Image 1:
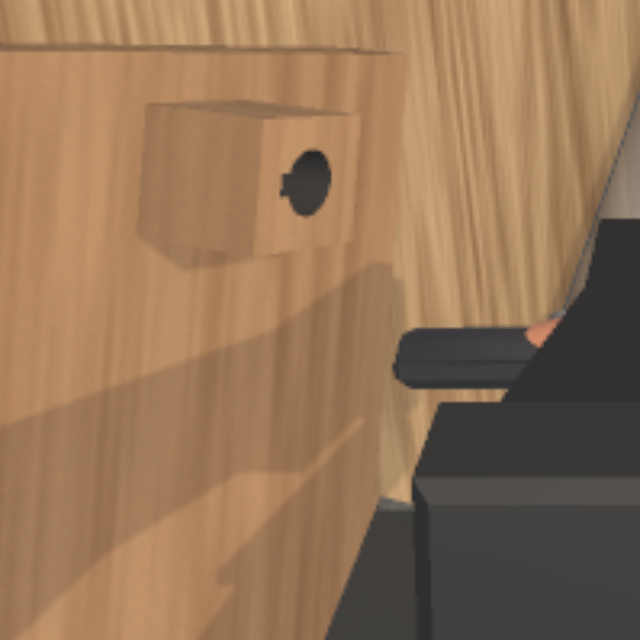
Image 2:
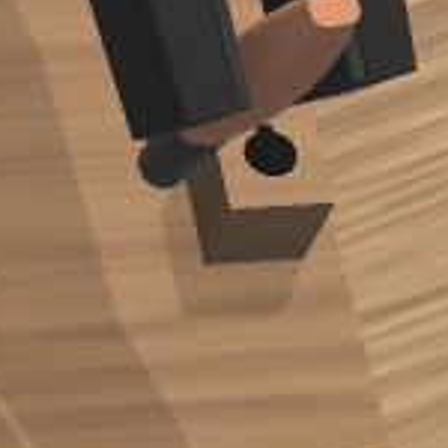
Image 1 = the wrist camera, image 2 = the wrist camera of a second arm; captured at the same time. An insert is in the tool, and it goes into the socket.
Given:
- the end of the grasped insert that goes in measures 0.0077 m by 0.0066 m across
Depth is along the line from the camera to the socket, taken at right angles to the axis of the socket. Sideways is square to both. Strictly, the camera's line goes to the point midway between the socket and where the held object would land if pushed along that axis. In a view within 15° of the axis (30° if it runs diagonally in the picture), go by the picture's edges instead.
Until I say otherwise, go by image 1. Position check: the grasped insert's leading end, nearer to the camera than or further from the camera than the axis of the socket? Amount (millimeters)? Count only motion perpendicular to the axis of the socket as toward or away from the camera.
10.7 mm further
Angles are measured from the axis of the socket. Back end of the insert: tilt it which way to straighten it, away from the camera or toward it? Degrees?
Toward the camera, 10°
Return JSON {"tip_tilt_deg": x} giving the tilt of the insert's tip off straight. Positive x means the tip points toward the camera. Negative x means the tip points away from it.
{"tip_tilt_deg": 10}
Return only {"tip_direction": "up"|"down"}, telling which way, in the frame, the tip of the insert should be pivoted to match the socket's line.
{"tip_direction": "up"}
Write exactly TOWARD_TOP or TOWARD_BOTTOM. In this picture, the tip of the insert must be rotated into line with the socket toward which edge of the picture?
TOWARD_TOP
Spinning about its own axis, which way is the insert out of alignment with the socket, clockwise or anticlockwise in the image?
It's out anticlockwise.
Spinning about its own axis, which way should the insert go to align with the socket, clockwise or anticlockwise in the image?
It should go clockwise.
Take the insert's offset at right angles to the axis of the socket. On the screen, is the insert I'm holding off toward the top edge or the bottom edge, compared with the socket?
bottom
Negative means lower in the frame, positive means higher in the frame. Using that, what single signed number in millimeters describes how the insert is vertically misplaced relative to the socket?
-16.9 mm
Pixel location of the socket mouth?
(309, 182)
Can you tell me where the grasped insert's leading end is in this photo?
(406, 358)
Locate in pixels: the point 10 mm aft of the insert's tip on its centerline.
(492, 357)
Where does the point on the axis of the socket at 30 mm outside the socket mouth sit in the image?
(547, 218)
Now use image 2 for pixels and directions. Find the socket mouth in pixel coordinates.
(270, 153)
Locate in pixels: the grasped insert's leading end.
(159, 167)
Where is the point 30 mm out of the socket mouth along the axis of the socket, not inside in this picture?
(332, 25)
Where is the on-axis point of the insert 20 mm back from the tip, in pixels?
(221, 110)
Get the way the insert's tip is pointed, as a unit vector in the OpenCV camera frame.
[-0.18, 0.30, 0.93]
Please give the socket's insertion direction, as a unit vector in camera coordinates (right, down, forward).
[-0.02, 0.48, 0.87]
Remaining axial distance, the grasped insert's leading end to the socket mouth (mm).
9.7 mm
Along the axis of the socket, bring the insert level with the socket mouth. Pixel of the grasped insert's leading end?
(144, 204)
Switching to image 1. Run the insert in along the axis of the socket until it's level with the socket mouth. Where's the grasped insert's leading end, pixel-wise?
(335, 344)
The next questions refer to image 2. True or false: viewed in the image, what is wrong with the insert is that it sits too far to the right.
False
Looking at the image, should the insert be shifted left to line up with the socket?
No
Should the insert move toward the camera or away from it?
away
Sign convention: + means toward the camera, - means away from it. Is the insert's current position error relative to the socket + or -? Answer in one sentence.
The error is +.
